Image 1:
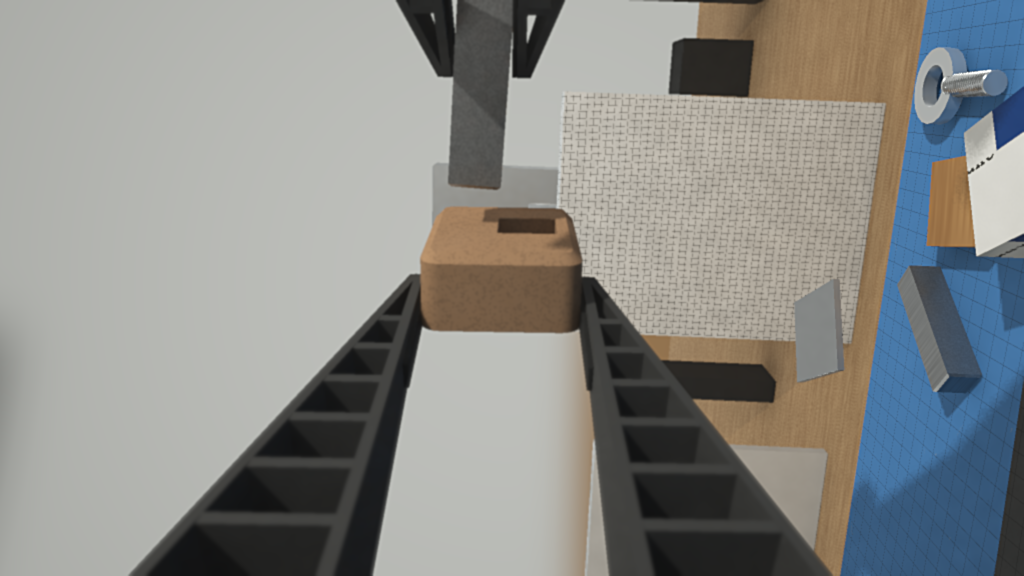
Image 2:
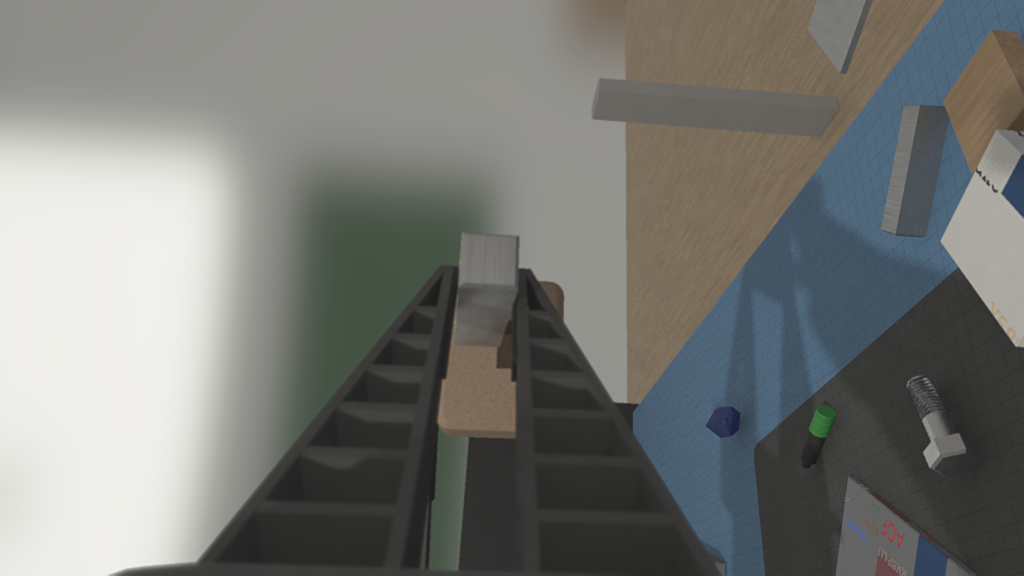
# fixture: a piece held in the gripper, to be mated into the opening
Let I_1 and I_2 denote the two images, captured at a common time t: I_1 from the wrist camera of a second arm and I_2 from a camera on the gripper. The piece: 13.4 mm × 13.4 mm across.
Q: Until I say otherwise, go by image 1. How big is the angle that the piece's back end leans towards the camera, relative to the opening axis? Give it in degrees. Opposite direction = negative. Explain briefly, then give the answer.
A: If it were straight, the piece would be seen about 78° from end-on
It's seen about 78° from end-on
Its back end leans 78 - 78 = 0°
Answer: 0
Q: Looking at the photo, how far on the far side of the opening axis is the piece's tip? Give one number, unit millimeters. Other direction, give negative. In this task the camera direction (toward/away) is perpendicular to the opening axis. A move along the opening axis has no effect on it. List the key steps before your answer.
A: Image 1: tip at [475, 183], opening at [527, 225]
Image 2: tip at [477, 324], opening at [522, 344]
Let g be the gap along the axis, d the offset away from image 1's camera, and s the offset to the right in image 1
s ≈ -13.7 mm
In image 1 it looks 10.7 mm out along the axis: 0.96 g + 0.26 d + 0.01 s = 10.7
In image 2 it looks 3.4 mm out along the axis: 0.24 g + 0.96 d + 0.16 s = 3.4
Solving: g = 10.4 mm, d = 3.2 mm
Answer: +3.2
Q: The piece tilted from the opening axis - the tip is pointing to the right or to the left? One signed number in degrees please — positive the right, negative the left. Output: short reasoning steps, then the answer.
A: Tip at [475, 183]
30 mm back along its center line: [482, 64]
If it were straight, that would be at [475, 64]
The difference has a component of 7.4 px to the right
At about 4.03 px/mm, that's 7.4 / 4.03 = 1.8 mm
Its back end leans asin(1.8 / 30) = 3° that way, so its tip points to the left
Answer: -3
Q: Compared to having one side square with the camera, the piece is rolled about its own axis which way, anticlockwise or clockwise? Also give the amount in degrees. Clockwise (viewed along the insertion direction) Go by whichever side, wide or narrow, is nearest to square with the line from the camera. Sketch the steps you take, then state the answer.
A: Across its tip, its midline runs from [453, 181] to [497, 185]
Square to the camera, that would run from [453, 181] to [497, 184]
So it's rolled about 2° clockwise
Answer: clockwise, 2°
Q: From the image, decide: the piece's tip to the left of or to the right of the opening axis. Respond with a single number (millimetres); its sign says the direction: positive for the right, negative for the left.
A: -13.7
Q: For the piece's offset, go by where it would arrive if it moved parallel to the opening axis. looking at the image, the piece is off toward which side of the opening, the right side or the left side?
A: the left side
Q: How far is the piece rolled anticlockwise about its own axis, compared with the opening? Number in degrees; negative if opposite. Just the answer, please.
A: 0
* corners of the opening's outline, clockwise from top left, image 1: [499, 217], [555, 218], [557, 233], [497, 232]
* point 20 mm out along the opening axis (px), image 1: [529, 149]
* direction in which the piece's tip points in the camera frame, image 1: [-0.08, 0.94, 0.33]
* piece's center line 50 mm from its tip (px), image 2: [488, 268]
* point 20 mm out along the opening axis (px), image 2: [525, 327]
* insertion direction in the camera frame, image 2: [-0.04, 0.32, 0.95]
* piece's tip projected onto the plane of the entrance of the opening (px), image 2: [478, 333]
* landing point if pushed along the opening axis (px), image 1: [475, 221]
